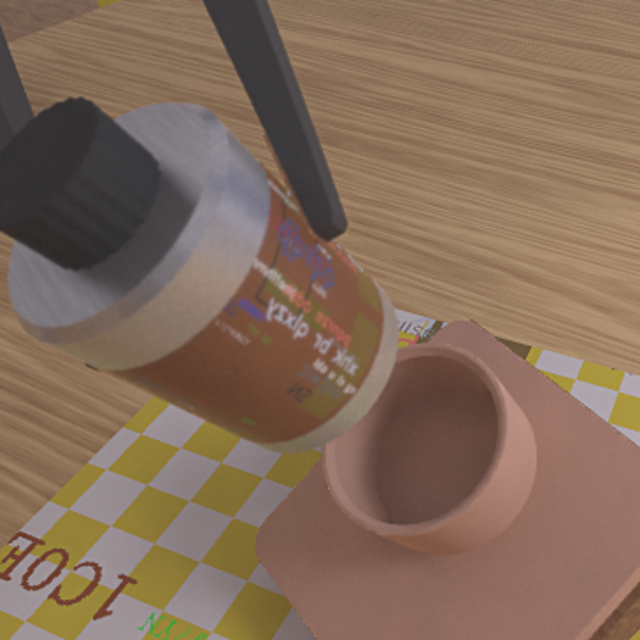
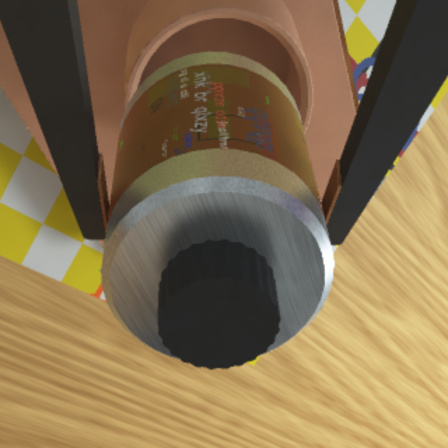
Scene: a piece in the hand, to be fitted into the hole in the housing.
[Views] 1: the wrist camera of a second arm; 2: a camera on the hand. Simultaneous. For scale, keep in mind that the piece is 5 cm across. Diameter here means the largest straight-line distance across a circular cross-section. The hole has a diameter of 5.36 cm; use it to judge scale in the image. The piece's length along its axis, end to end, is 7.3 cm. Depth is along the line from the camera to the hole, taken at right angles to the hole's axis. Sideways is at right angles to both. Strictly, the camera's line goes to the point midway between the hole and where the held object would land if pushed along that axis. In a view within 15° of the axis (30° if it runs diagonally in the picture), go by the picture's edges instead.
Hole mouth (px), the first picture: [410, 434]
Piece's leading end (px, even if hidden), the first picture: [315, 361]
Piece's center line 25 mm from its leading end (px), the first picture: [247, 312]
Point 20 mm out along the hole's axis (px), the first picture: [378, 409]
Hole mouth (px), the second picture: [218, 111]
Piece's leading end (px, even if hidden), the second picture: [210, 146]
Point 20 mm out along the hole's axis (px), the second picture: [223, 144]
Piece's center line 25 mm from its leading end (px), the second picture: [212, 196]
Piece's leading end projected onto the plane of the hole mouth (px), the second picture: [202, 80]
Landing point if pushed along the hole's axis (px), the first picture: [385, 415]

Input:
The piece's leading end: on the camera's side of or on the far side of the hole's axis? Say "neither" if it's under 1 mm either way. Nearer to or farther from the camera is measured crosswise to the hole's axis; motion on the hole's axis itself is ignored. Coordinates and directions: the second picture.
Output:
Camera's side

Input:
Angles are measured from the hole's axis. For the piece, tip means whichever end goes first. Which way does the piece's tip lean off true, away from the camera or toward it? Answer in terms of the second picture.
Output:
Away

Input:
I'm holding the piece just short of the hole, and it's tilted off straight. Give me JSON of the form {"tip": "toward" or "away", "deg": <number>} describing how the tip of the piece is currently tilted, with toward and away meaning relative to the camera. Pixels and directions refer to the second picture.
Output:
{"tip": "away", "deg": 2}

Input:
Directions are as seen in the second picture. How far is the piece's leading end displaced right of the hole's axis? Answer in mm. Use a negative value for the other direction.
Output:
-4

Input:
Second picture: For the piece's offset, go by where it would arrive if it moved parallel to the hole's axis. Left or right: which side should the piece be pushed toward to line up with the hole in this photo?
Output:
right

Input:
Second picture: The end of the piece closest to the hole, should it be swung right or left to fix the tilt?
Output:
It should be swung left.

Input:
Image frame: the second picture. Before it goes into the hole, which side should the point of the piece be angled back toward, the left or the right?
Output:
It should be angled back toward the left.

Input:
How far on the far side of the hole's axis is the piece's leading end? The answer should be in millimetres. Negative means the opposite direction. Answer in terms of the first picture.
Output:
+11
